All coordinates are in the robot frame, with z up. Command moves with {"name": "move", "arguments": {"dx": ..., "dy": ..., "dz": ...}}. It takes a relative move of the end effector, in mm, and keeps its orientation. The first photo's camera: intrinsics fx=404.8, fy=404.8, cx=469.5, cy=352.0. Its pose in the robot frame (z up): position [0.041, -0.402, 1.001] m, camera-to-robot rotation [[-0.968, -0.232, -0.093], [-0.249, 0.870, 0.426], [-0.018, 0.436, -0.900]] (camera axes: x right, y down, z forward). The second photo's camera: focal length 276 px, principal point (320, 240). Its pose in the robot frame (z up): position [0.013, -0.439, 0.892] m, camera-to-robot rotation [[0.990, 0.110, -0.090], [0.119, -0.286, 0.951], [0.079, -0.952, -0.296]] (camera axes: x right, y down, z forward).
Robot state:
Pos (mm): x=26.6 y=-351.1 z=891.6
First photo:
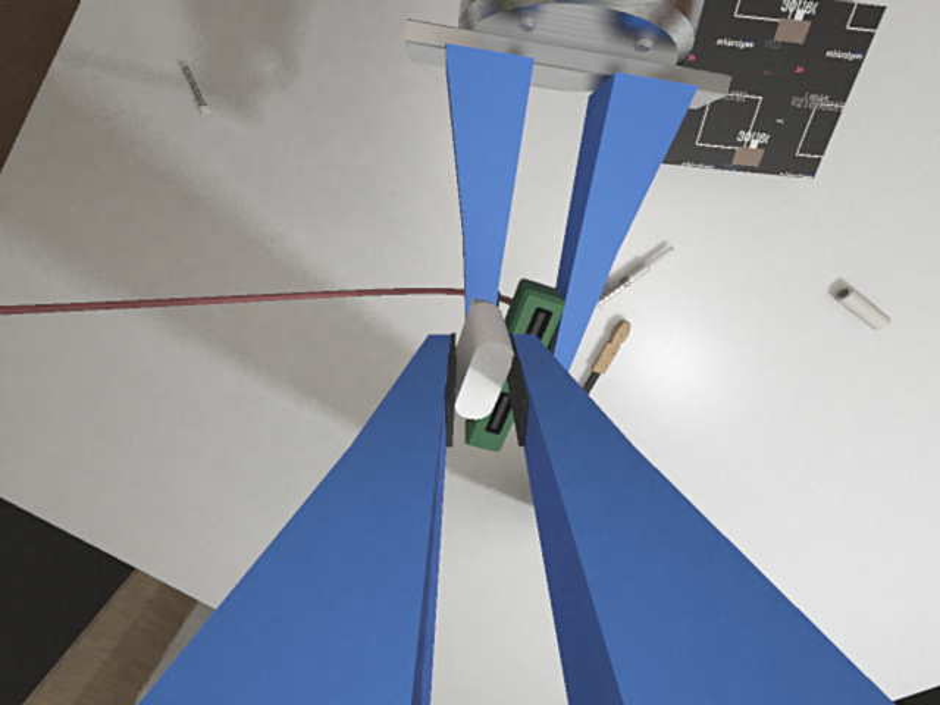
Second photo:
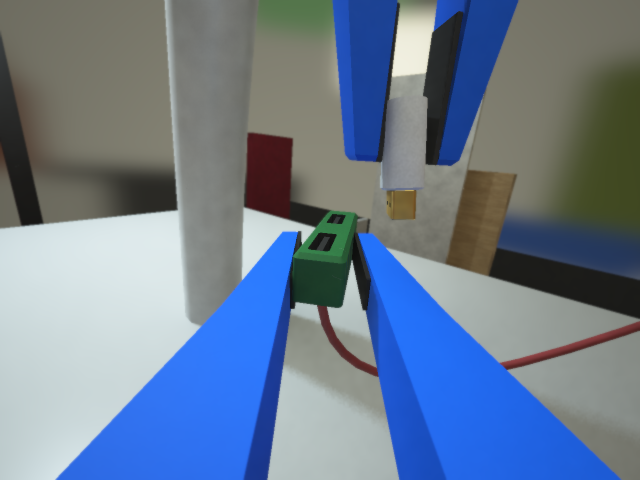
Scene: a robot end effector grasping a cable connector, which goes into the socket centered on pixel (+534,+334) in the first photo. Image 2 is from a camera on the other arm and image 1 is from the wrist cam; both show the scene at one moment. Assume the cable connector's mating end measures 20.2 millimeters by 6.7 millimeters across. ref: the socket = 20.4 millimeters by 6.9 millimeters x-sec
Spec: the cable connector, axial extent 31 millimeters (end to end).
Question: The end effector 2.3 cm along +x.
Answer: {"name": "move", "arguments": {"dx": 23.0, "dy": 0.0, "dz": 0.0}}
